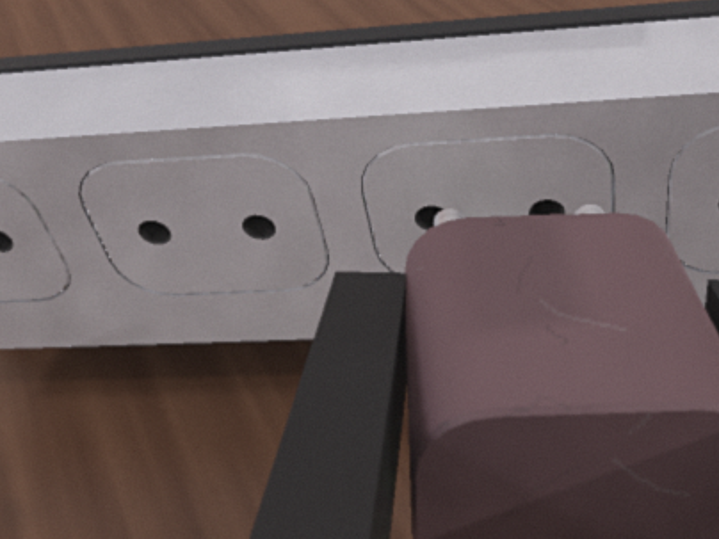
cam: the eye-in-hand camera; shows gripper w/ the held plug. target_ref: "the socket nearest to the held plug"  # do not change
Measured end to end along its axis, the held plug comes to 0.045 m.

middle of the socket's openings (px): (489, 215)
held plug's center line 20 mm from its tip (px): (542, 315)
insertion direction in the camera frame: [0.07, -0.59, 0.80]
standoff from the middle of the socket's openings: 17.5 mm
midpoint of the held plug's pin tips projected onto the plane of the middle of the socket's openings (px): (515, 138)
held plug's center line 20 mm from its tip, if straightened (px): (524, 335)
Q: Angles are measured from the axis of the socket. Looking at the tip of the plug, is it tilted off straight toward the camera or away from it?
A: Away
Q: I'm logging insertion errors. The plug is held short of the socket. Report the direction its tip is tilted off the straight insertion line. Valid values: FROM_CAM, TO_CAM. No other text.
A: FROM_CAM
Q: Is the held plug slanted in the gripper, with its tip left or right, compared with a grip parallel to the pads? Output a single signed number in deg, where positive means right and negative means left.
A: -5
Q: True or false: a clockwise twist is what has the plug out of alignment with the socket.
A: True
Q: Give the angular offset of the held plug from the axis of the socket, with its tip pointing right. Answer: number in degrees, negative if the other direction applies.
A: -6
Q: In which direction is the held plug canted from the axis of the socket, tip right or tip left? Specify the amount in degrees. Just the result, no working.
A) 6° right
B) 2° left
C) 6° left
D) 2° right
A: C
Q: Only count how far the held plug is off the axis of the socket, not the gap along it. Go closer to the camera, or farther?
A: Farther.
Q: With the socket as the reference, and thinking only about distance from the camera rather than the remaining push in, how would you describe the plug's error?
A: Closer to the camera than the target
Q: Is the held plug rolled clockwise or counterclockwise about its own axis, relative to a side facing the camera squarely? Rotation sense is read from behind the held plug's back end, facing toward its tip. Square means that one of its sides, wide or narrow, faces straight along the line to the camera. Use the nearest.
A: clockwise
